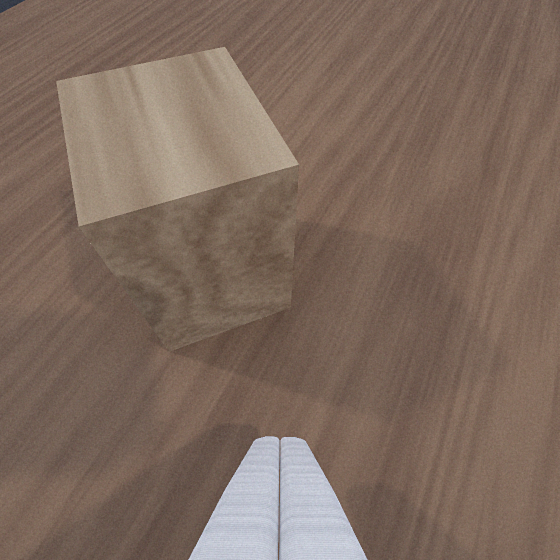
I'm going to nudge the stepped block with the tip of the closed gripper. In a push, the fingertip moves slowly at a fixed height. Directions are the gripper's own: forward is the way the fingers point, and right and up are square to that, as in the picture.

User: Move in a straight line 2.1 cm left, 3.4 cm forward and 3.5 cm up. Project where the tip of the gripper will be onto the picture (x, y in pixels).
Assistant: (217, 278)

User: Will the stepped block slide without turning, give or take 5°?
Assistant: Yes
